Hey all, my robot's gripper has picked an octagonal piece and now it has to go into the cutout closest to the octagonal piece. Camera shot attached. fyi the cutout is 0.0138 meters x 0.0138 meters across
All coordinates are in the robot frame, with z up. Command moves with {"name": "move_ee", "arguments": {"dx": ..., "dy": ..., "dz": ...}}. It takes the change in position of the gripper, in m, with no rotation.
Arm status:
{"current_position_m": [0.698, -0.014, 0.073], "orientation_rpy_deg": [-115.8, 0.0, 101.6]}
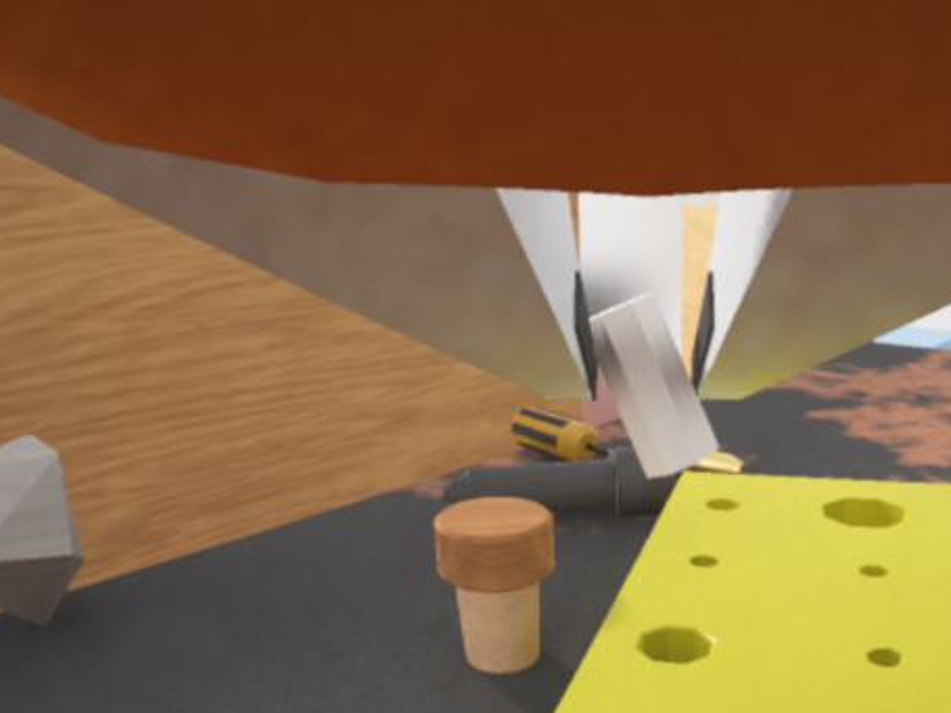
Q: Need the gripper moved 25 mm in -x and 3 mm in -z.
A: {"name": "move_ee", "arguments": {"dx": -0.025, "dy": 0.000, "dz": -0.003}}

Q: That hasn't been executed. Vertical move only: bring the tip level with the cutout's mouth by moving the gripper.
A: {"name": "move_ee", "arguments": {"dx": 0.000, "dy": 0.000, "dz": -0.037}}

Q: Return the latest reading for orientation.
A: [-115.8, 0.0, 101.6]
